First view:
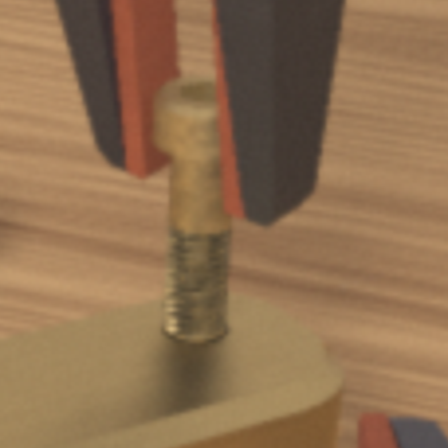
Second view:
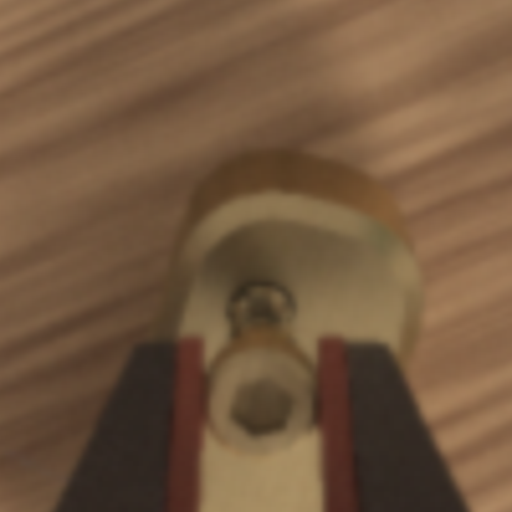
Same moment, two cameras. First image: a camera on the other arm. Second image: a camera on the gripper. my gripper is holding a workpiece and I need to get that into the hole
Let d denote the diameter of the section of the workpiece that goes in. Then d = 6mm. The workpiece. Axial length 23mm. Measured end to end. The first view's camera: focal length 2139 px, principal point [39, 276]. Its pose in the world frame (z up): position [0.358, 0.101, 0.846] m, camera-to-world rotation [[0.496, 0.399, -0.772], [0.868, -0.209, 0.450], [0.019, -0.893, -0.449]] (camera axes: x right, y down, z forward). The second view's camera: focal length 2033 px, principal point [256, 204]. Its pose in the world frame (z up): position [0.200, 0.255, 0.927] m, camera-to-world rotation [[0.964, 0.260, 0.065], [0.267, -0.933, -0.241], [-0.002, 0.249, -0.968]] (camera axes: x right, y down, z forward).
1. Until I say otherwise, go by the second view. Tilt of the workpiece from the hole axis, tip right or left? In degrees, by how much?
0 degrees
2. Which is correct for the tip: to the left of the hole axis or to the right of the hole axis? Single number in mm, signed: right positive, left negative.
0.0
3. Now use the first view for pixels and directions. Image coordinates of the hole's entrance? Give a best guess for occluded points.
[194, 328]
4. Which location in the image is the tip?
[193, 327]
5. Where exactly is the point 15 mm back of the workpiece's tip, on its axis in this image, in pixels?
[202, 180]
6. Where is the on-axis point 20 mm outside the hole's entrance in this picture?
[206, 130]
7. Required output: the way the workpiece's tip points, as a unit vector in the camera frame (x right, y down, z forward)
[-0.02, 0.89, 0.45]
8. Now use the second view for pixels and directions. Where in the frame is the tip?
[261, 316]
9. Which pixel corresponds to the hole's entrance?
[261, 314]
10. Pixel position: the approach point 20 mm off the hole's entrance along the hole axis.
[261, 389]
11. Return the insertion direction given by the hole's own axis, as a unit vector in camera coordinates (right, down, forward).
[0.00, -0.25, 0.97]
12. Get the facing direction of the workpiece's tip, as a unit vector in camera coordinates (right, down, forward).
[0.00, -0.25, 0.97]
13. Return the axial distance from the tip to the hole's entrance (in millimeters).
0.2 mm
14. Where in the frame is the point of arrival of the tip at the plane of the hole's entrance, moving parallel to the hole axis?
[261, 316]
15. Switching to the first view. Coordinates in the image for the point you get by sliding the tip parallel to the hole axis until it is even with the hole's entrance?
[193, 328]
